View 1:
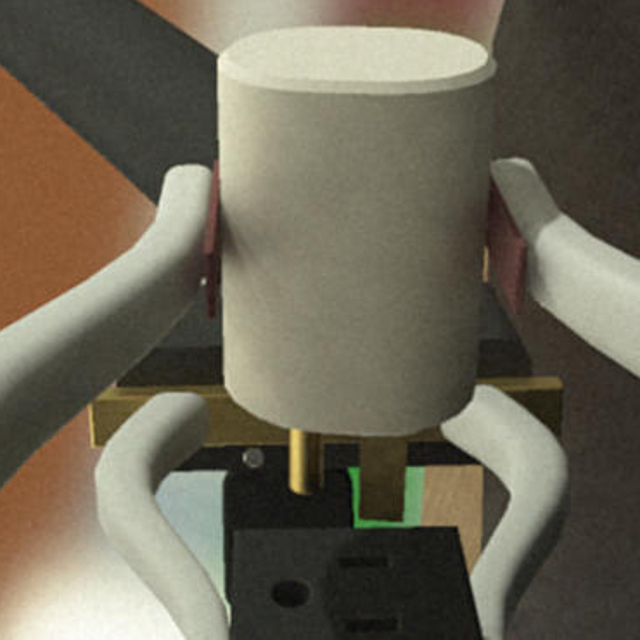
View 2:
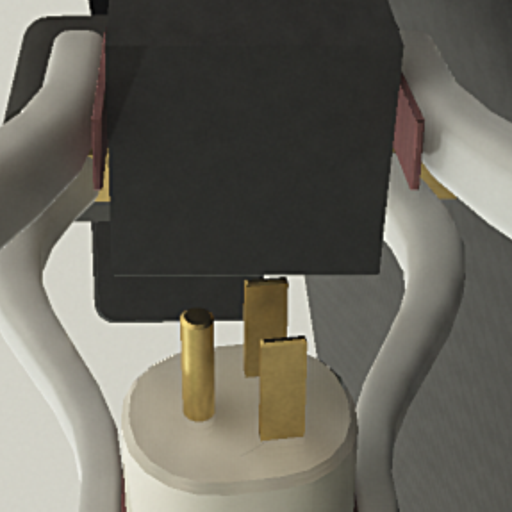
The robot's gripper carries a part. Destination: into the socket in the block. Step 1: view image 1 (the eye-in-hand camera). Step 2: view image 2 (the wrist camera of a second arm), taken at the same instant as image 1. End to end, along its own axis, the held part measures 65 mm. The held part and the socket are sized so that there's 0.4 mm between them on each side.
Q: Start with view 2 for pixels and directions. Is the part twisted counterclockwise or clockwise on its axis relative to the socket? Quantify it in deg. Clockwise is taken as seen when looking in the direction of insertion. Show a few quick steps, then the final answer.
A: Across its tip, its midline runs from (180, 317) to (296, 306)
Matched to the socket, that would run from (180, 313) to (297, 310)
So it's rolled about 7° clockwise
Final answer: 7° clockwise

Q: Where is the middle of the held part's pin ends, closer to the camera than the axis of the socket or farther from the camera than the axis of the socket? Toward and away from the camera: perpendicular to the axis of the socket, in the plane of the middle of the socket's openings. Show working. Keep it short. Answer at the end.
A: Tip at (238, 312), socket at (219, 211)
Gap along the axis ≈ 11.7 mm
Pushed straight in, it lands at (240, 245)
Its miss has a component of 33.3 px closer to the camera
Scale that way ≈ 4.5 px/mm
Offset = 33.3 / 4.5 = 7.4 mm
Final answer: closer

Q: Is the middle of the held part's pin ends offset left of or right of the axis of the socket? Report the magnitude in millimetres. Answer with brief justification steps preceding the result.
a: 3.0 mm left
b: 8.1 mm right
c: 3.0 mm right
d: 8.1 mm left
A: Tip at (238, 312), socket at (219, 211)
Gap along the axis ≈ 11.7 mm
Pushed straight in, it lands at (240, 245)
Its miss has a component of 22.0 px right
Scale that way ≈ 7.26 px/mm
Offset = 22.0 / 7.26 = 3.0 mm
Final answer: c

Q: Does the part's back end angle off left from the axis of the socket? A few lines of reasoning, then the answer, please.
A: Tip at (238, 312)
30 mm back along its center line: (238, 466)
If it were straight, that would be at (233, 463)
The difference has a component of 5.6 px right
At about 6.6 px/mm, that's 5.6 / 6.6 = 0.8 mm
Its back end leans asin(0.8 / 30) = 2° that way, so its tip points left
Final answer: no

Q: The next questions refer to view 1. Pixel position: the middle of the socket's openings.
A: (332, 591)

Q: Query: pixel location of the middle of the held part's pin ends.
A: (346, 489)

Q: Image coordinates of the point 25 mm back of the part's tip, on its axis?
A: (349, 336)

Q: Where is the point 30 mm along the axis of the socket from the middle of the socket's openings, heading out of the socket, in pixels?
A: (329, 412)

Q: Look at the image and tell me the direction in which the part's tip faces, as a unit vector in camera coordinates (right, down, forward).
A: [0.01, 0.94, 0.35]

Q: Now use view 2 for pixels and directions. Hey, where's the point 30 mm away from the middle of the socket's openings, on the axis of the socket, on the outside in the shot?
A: (216, 369)

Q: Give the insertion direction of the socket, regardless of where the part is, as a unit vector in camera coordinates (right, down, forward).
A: [0.00, -0.88, -0.48]

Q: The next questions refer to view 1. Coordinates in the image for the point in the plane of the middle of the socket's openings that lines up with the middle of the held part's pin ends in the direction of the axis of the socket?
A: (347, 554)
